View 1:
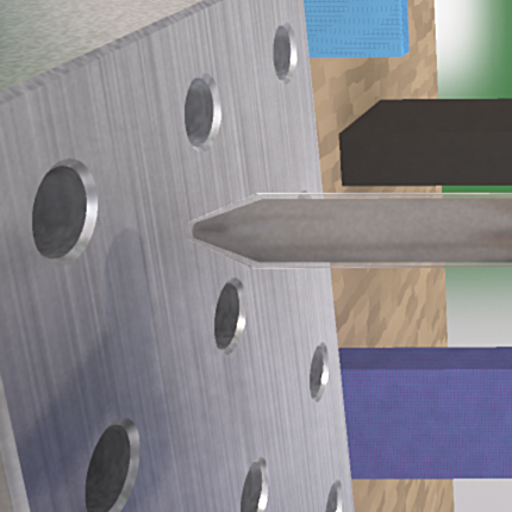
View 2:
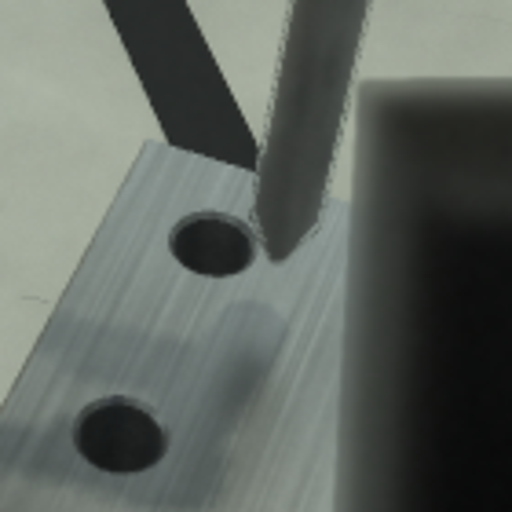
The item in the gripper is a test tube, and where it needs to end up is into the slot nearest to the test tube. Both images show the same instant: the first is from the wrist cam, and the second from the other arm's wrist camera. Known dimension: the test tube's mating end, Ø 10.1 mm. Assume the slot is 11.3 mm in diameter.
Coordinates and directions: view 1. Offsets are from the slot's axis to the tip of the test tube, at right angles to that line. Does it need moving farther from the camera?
No.
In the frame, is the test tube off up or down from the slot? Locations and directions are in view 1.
down
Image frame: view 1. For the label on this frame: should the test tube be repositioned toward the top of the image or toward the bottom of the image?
Top
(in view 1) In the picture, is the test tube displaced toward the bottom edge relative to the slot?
Yes
